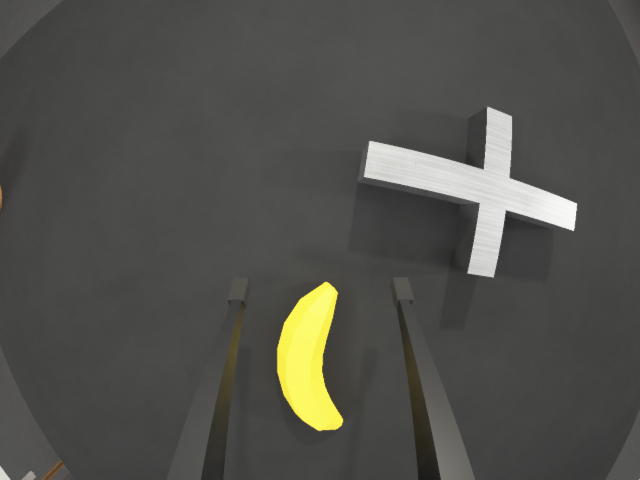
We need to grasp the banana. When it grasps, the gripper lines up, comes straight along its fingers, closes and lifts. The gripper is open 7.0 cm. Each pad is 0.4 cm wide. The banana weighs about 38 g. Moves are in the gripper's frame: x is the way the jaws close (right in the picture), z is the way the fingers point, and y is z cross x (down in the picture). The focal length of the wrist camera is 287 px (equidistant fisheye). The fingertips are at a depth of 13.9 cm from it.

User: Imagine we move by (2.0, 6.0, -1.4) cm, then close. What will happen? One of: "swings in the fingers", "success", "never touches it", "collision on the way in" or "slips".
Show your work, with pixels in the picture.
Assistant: Open fingertips: (296, 362) and (406, 359)
Their height above the table: 0.7 cm
Way in: a finger hits the banana at (290, 396).
Answer: collision on the way in

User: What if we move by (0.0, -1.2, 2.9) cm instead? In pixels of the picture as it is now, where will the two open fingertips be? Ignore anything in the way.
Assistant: (256, 226) and (384, 226)

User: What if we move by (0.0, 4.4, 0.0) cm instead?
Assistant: (263, 329) and (377, 329)

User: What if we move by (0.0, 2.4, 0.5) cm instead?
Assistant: (259, 302) and (381, 302)

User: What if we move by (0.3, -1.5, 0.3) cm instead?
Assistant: (252, 257) and (401, 256)

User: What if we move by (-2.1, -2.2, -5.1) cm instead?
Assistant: (160, 344) and (363, 355)

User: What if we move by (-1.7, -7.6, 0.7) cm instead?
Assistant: (182, 131) and (369, 123)
